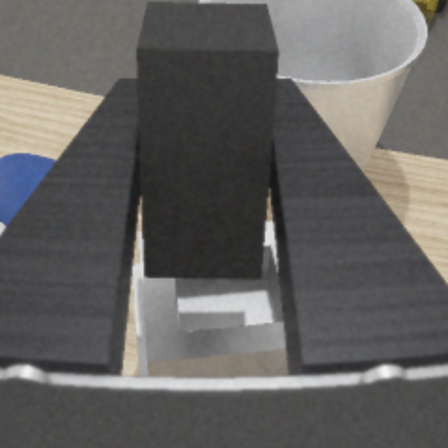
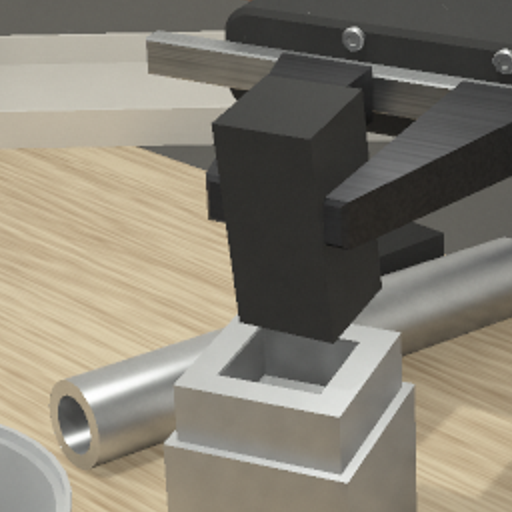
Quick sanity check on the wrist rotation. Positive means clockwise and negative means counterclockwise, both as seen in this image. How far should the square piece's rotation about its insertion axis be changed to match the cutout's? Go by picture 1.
-6.6°
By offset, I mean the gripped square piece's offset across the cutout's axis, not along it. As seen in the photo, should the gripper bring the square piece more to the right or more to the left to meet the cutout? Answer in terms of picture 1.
It should bring it more to the right.
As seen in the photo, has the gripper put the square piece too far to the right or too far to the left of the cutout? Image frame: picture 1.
It has put it too far to the left.
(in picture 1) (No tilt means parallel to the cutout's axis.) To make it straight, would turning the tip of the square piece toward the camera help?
No
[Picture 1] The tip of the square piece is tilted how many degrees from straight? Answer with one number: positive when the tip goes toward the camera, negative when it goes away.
+6.3°
